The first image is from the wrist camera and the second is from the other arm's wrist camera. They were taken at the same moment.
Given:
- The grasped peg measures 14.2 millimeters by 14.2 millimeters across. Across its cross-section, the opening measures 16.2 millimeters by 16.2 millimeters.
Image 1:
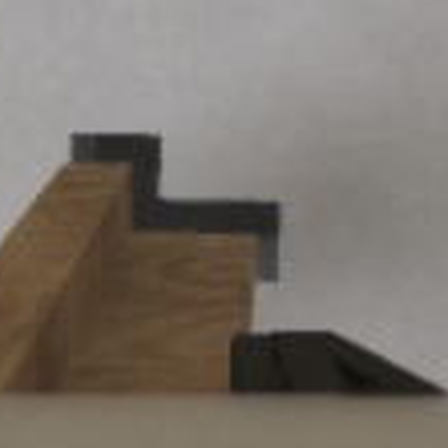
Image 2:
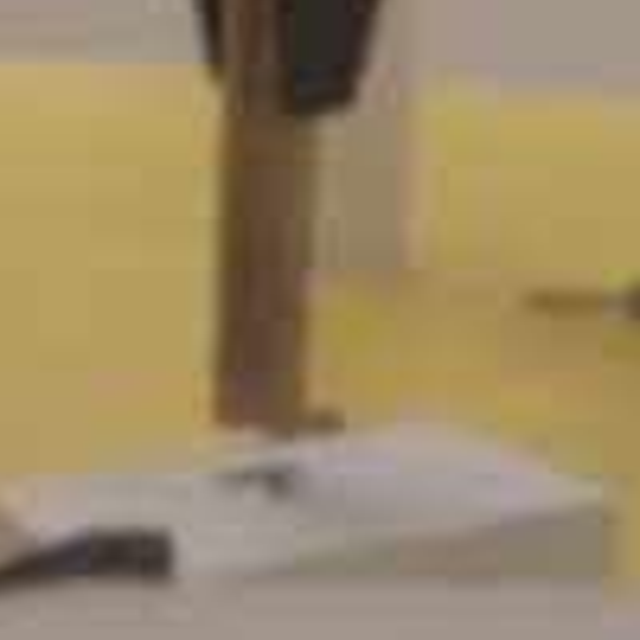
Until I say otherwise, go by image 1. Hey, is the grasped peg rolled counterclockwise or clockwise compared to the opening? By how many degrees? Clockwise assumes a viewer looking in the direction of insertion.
0°
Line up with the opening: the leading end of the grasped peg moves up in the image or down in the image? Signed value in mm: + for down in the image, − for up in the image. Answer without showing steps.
0
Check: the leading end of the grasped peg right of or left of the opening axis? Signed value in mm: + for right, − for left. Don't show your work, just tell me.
-1
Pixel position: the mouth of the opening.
(174, 239)
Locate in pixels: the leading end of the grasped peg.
(159, 259)
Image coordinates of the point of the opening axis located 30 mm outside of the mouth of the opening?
(145, 313)
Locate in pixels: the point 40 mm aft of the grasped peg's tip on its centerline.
(118, 374)
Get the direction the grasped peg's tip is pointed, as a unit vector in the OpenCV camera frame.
[0.08, -0.22, 0.97]
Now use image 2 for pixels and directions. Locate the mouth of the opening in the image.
(273, 482)
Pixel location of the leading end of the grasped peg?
(271, 431)
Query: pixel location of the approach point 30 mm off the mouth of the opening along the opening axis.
(277, 298)
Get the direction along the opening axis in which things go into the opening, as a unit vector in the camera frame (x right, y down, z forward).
[-0.08, 0.94, 0.34]
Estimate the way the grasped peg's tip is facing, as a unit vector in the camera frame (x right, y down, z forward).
[-0.09, 0.93, 0.35]
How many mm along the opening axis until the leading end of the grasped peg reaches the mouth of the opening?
8 mm
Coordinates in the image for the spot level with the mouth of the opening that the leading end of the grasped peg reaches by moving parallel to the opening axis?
(271, 481)
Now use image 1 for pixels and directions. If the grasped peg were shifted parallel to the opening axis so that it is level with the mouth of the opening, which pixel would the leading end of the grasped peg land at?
(167, 241)
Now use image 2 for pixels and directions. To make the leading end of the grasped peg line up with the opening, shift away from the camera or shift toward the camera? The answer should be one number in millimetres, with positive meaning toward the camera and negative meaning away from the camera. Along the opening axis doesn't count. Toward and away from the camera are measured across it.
0
